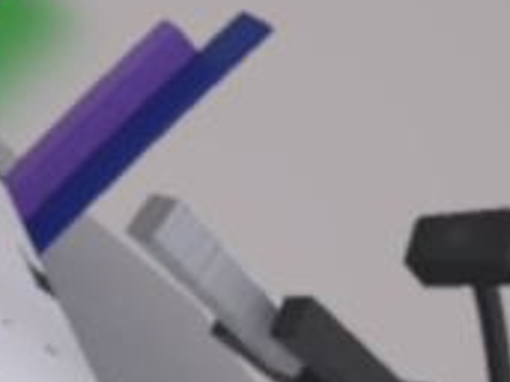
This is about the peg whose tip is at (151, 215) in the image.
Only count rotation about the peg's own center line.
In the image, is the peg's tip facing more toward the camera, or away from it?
Toward
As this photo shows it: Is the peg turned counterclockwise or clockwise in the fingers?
Clockwise
